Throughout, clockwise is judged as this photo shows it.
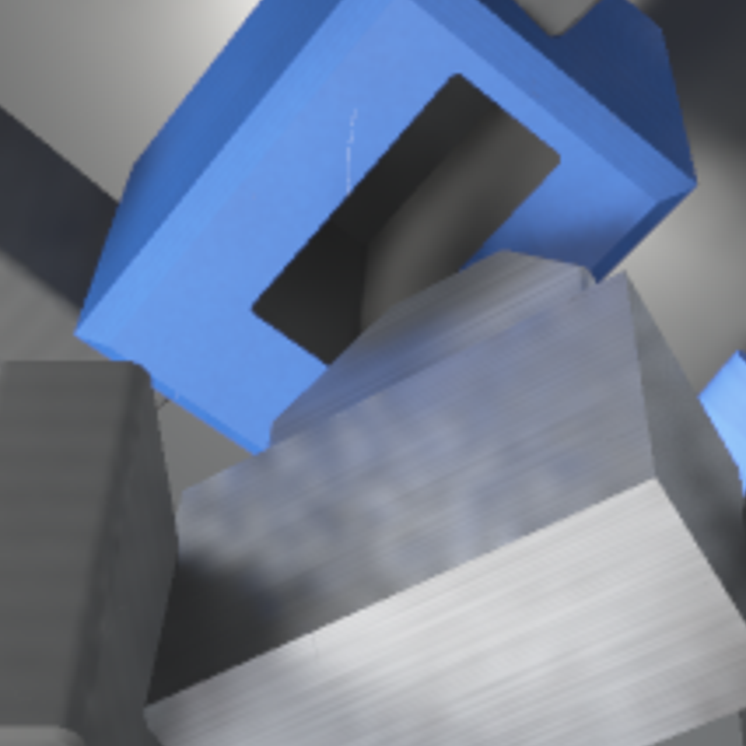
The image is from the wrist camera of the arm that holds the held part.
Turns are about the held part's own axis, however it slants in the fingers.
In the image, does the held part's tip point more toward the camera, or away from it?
Away
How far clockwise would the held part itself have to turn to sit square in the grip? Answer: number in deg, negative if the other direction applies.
30
